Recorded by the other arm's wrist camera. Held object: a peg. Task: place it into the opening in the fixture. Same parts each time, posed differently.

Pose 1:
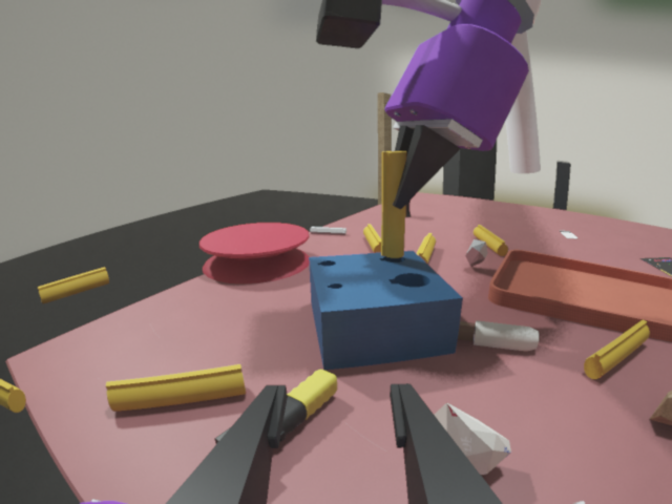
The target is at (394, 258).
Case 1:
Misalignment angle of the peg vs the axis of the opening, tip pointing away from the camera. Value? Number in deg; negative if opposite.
0.0
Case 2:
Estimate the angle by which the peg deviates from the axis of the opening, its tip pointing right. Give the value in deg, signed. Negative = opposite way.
0.0
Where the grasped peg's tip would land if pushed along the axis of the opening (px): (394, 258)

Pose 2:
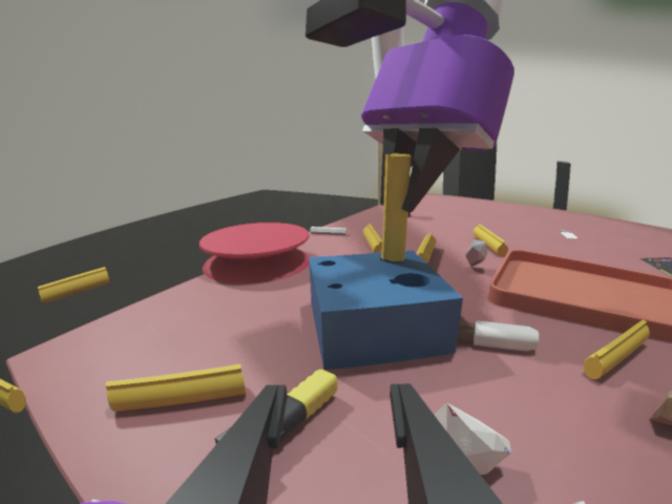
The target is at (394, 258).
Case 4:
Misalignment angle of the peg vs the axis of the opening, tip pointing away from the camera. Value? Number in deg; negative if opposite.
1.6
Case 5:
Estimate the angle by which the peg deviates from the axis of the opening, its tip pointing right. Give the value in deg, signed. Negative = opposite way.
-1.8
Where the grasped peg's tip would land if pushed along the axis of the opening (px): (394, 259)

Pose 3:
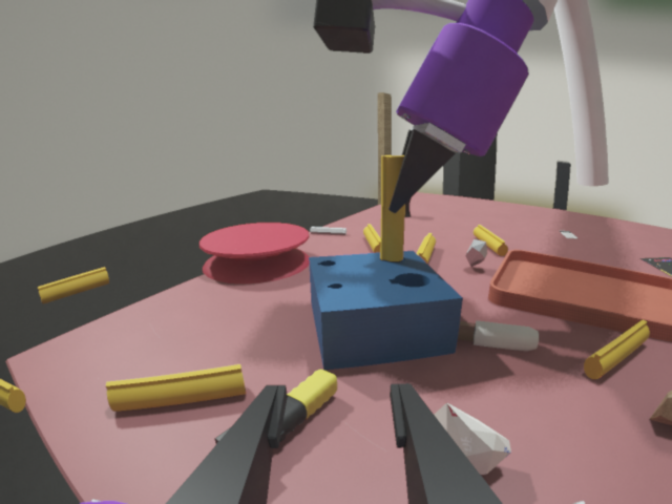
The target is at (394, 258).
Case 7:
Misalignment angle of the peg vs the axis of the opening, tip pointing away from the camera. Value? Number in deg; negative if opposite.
-0.1
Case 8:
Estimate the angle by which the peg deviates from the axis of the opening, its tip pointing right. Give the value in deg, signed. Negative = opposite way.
-0.2
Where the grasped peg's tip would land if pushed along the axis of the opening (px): (393, 258)

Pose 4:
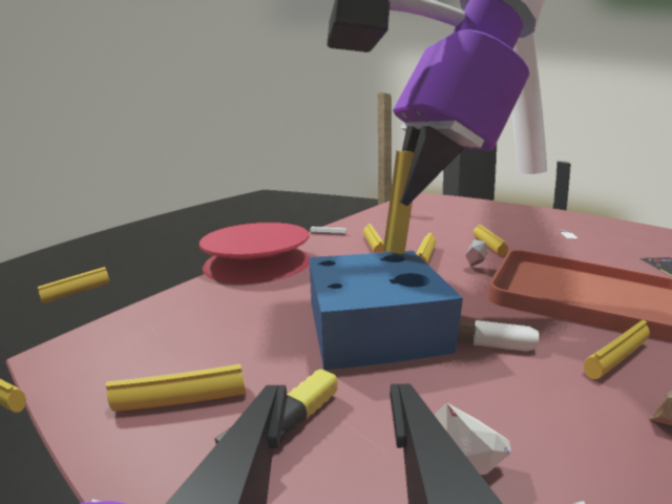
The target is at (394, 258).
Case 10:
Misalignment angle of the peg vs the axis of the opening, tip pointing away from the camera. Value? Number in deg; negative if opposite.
-6.3
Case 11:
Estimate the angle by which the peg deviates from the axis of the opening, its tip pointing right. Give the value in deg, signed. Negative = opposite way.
-6.8
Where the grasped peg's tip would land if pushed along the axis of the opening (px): (395, 255)

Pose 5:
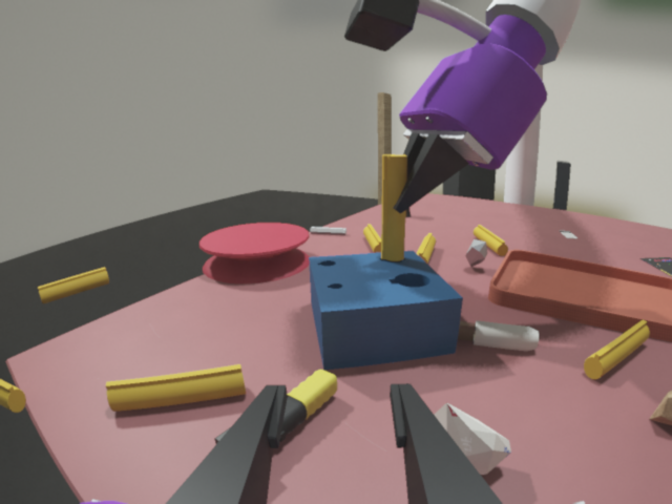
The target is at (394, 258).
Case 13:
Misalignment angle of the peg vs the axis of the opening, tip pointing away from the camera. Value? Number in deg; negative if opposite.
0.0
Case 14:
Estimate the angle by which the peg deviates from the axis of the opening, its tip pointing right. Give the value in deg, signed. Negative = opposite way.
-0.1
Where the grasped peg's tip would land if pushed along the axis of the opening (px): (394, 258)

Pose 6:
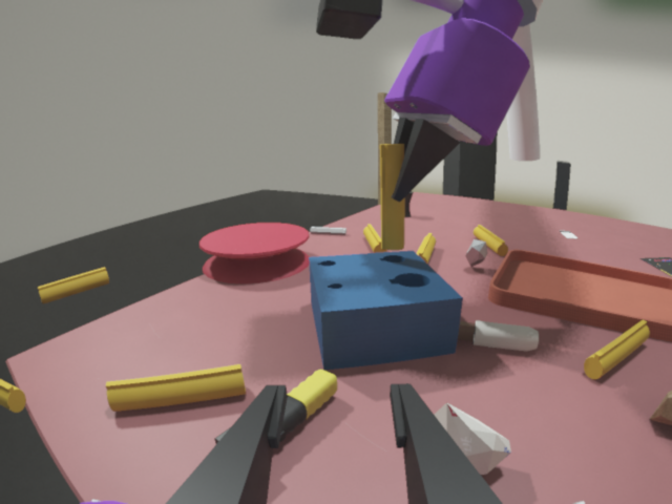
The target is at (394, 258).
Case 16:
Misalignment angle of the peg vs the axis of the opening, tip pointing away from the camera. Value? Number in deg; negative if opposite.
-4.1
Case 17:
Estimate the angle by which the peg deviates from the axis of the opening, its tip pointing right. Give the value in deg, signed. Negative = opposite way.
1.3
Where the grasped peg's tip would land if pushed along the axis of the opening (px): (394, 258)

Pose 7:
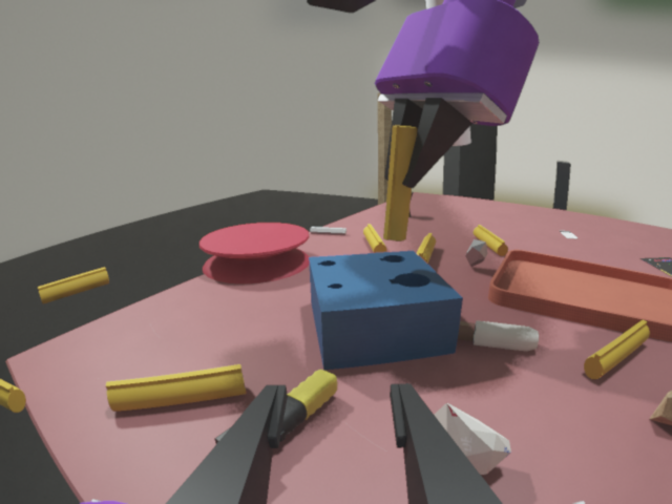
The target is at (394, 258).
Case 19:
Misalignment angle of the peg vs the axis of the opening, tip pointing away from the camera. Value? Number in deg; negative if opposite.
2.8
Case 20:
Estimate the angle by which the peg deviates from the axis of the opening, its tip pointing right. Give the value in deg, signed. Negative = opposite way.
-4.4
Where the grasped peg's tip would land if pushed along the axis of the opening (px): (394, 266)

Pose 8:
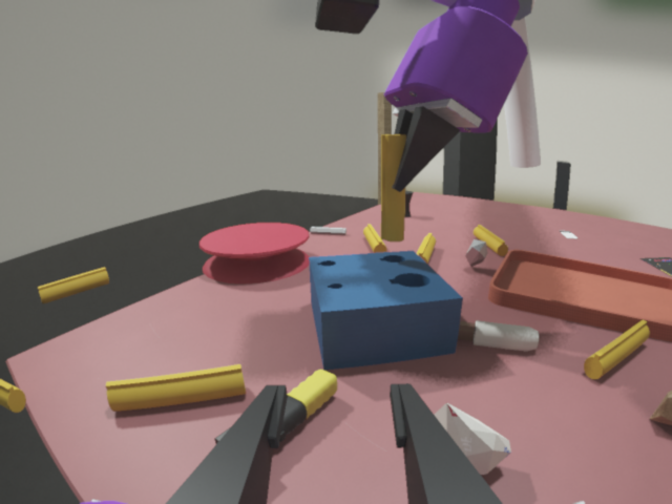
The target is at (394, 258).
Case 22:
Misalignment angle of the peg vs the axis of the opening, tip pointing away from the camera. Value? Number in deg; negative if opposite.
0.0
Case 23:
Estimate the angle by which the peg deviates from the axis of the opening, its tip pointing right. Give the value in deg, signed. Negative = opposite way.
0.0
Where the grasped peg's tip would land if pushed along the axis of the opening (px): (393, 258)
